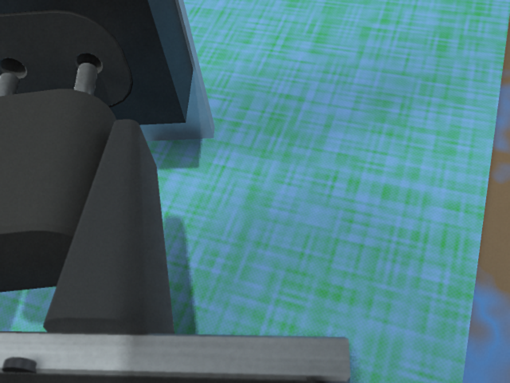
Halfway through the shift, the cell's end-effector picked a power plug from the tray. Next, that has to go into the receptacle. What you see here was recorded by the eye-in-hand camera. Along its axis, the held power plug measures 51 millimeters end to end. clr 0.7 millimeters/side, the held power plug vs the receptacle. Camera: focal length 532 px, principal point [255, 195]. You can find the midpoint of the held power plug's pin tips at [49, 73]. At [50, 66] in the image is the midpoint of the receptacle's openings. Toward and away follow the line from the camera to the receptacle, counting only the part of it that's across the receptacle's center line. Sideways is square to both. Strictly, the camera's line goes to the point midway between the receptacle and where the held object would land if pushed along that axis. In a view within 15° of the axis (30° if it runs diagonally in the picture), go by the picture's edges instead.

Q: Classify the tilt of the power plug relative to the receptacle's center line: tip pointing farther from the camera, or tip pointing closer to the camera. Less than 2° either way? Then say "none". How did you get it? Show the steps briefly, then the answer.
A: If it were straight, the power plug would be seen about 47° from end-on
It's seen about 44° from end-on
Its tail end leans 47 - 44 = 3° closer to the camera, so its tip points farther from the camera
Answer: farther
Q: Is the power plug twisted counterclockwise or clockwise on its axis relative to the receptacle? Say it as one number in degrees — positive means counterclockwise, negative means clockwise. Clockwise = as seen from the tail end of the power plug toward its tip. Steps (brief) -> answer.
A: Across its tip, its midline runs from [1, 79] to [96, 67]
Matched to the receptacle, that would run from [1, 79] to [96, 67]
So it's rolled about 0°
Answer: 0
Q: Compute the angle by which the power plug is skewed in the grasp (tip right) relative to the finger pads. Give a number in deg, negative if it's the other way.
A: -7
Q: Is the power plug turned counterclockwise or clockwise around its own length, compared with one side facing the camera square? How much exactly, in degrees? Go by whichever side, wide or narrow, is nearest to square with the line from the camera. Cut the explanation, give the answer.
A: 33° counterclockwise
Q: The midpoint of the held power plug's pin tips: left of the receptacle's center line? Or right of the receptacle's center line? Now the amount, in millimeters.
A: 0.3 mm right
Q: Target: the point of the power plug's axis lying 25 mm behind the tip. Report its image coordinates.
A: [29, 154]
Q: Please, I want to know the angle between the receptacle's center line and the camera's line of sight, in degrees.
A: 46
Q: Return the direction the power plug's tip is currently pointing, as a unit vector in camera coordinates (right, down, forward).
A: [-0.06, -0.82, 0.58]
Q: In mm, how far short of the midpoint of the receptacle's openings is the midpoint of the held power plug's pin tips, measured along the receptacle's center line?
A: 2.1 mm
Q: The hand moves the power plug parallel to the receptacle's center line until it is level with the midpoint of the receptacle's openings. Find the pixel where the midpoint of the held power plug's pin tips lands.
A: [51, 67]
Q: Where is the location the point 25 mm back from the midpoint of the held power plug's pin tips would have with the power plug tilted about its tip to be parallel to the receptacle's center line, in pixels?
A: [19, 155]
